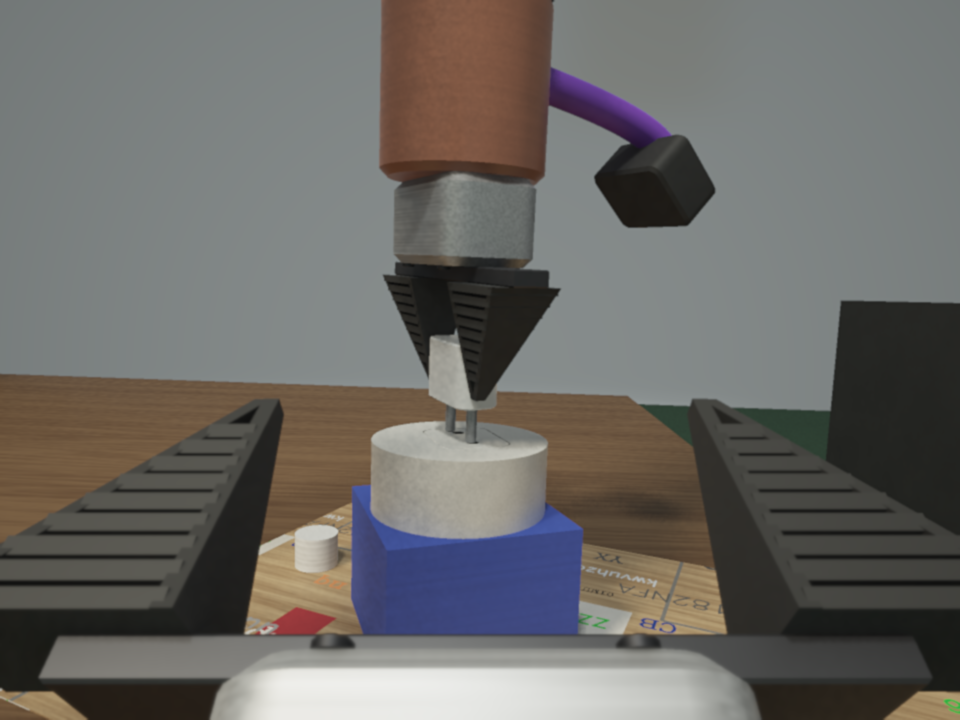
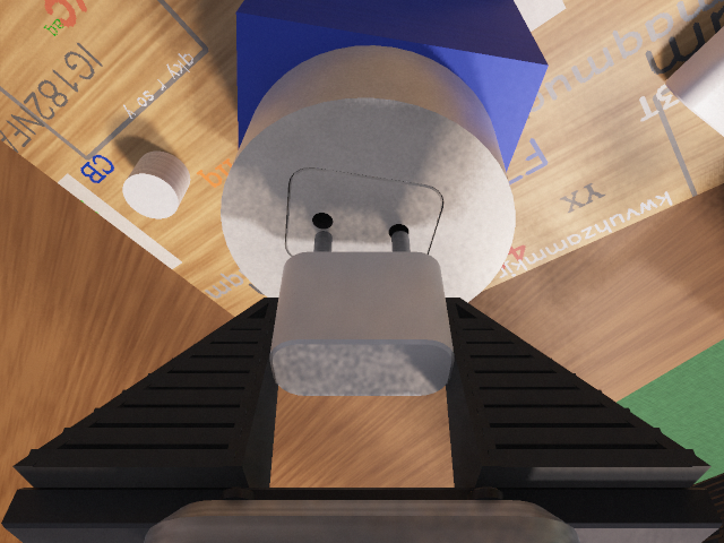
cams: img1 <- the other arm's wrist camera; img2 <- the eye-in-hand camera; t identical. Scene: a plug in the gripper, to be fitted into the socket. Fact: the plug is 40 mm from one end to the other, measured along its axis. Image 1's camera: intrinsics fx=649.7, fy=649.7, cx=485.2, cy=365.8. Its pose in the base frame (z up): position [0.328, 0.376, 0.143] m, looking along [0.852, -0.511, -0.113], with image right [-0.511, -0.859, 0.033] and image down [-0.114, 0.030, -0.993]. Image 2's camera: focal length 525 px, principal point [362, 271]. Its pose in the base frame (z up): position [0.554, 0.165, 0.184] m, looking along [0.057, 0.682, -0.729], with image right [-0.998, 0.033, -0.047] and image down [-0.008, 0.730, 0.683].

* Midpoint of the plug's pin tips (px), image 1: [460, 436]
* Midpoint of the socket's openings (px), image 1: [465, 437]
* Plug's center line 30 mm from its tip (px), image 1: [462, 365]
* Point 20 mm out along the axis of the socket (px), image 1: [466, 390]
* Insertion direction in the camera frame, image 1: [-0.03, 0.99, 0.11]
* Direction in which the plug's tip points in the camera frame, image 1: [-0.04, 0.99, 0.16]
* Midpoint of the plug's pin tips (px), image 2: [361, 236]
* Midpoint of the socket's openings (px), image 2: [360, 226]
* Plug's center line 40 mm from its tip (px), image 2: [361, 370]
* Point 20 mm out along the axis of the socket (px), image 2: [356, 283]
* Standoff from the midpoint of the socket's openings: 0.7 mm
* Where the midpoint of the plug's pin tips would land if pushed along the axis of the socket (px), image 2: [362, 234]
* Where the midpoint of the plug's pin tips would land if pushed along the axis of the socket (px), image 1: [460, 438]
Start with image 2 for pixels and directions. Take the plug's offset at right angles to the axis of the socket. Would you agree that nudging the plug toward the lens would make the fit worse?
No
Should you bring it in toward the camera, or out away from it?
In toward the camera
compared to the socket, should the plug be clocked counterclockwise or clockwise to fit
clockwise
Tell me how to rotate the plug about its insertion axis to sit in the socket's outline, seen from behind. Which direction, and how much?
Clockwise, 8.4 degrees
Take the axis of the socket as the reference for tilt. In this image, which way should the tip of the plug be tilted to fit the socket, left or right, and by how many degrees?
Right, 2.7 degrees
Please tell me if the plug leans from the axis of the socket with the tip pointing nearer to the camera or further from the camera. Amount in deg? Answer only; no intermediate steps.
Nearer, 0.8°
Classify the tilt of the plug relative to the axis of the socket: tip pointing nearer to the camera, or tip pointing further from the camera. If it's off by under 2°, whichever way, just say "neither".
neither
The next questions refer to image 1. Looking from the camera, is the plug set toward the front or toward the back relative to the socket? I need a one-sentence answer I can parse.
It is set toward the front.
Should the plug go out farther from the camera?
Yes
